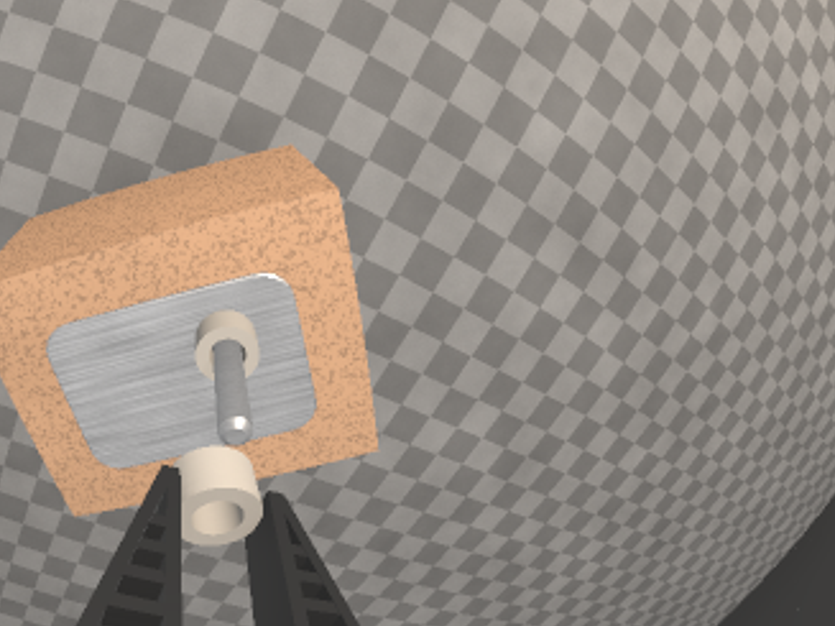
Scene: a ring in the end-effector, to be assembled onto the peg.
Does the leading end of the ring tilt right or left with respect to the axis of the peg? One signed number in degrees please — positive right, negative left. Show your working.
Leading end at (210, 476)
10 mm back along its center line: (216, 509)
If it were straight, that would be at (211, 505)
The difference has a component of 4.5 px right
At about 4.55 px/mm, that's 4.5 / 4.55 = 1.0 mm
Its back end leans asin(1.0 / 10) = 6° that way, so its leading end points left
=> -6
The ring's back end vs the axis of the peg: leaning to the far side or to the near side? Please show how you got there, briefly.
If it were straight, the ring would be seen about 40° from end-on
It's seen about 48° from end-on
Its back end leans 48 - 40 = 8° to the far side, so its leading end points to the near side
=> far side
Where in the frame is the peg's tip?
(235, 436)
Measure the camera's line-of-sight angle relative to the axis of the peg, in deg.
37
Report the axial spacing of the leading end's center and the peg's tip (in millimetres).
14.2
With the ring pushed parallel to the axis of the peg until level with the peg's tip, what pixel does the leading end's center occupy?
(208, 439)
